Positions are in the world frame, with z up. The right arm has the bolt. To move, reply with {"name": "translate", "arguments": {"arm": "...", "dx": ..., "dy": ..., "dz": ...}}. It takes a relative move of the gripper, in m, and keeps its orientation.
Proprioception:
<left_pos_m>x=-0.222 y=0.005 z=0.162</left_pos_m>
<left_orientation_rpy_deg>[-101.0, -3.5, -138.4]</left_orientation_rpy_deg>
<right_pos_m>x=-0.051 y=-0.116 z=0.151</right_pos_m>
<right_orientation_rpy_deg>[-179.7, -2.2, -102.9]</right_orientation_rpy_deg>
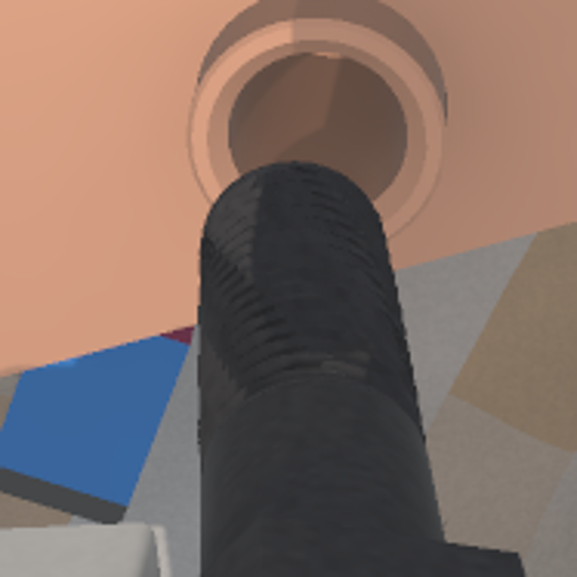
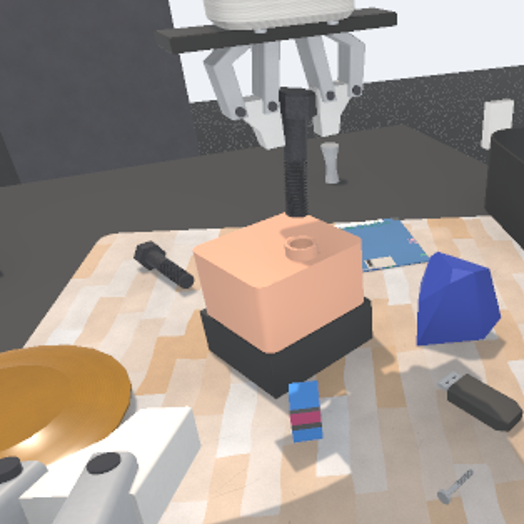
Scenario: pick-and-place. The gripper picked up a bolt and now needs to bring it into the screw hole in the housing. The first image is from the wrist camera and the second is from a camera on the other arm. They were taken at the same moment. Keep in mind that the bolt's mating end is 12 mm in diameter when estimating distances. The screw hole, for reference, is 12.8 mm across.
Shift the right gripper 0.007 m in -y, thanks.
{"name": "translate", "arguments": {"arm": "right", "dx": 0.000, "dy": -0.007, "dz": 0.000}}
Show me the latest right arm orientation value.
[-179.7, -2.2, -102.9]
